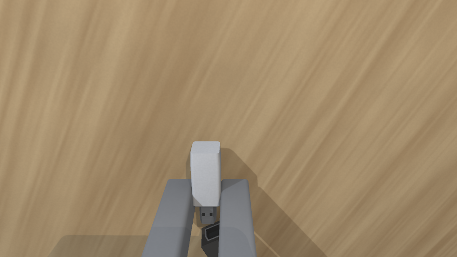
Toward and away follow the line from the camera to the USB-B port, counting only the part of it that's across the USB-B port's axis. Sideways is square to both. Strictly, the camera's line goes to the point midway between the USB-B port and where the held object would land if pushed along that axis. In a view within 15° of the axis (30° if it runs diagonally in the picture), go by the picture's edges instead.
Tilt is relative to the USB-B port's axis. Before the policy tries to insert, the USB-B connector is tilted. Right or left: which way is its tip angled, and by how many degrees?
Left, 23 degrees
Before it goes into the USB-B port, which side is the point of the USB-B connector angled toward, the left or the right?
It's angled toward the left.
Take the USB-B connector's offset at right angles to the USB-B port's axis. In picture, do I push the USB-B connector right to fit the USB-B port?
No
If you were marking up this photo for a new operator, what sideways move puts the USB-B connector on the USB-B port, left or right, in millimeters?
Left, 1.2 mm
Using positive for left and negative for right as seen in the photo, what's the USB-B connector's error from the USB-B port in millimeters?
-1.2 mm
